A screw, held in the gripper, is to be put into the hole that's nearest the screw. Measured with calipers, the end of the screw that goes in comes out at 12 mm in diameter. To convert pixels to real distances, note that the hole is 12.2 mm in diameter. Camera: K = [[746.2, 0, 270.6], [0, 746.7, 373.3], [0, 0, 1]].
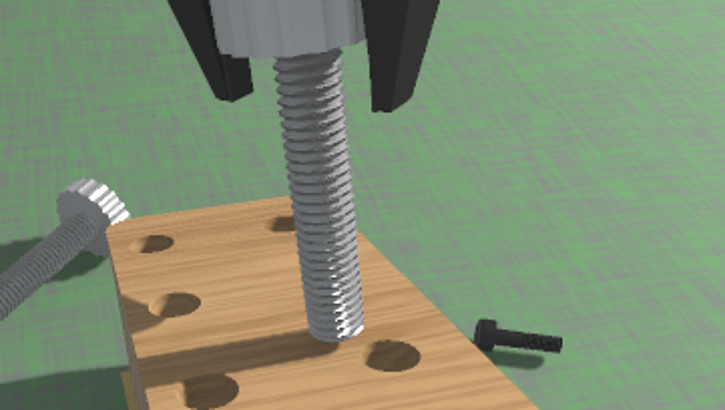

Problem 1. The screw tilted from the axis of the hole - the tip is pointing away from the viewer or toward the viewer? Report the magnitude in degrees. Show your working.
Tip at [336, 327]
50 mm back along its center line: [309, 78]
If it were straight, that would be at [336, 73]
The difference has a component of 3.5 px toward the viewer
At about 1.32 px/mm, that's 3.5 / 1.32 = 2.7 mm
Its back end leans asin(2.7 / 50) = 3° that way, so its tip points away from the viewer
Final answer: 3 deg away
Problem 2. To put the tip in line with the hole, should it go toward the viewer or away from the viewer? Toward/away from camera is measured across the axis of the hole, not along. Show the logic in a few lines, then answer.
Tip at [336, 327], hole at [390, 355]
Gap along the axis ≈ 2.7 mm
Pushed straight in, it lands at [336, 339]
Its miss has a component of 15.5 px away from the viewer
Scale that way ≈ 2.53 px/mm
Offset = 15.5 / 2.53 = 6.1 mm
Final answer: toward
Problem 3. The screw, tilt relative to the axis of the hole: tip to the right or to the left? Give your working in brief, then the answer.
Tip at [336, 327]
50 mm back along its center line: [309, 78]
If it were straight, that would be at [336, 73]
The difference has a component of 26.7 px to the left
At about 5.89 px/mm, that's 26.7 / 5.89 = 4.5 mm
Its back end leans asin(4.5 / 50) = 5° that way, so its tip points to the right
Final answer: right
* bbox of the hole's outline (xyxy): [359, 340, 420, 372]
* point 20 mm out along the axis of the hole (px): [394, 264]
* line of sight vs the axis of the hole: 58 deg
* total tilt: 6 deg
